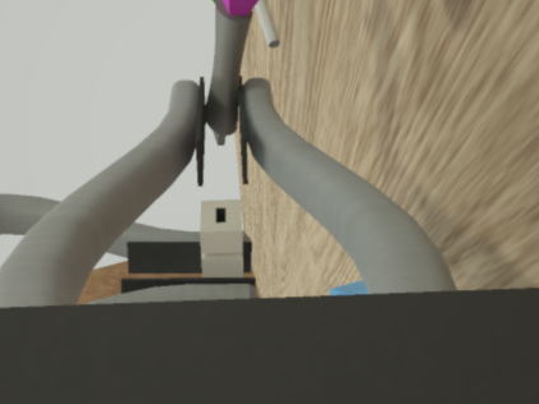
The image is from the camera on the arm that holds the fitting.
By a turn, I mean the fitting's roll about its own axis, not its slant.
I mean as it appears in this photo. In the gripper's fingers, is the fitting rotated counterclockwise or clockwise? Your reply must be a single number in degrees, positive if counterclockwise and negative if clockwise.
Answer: 11.2
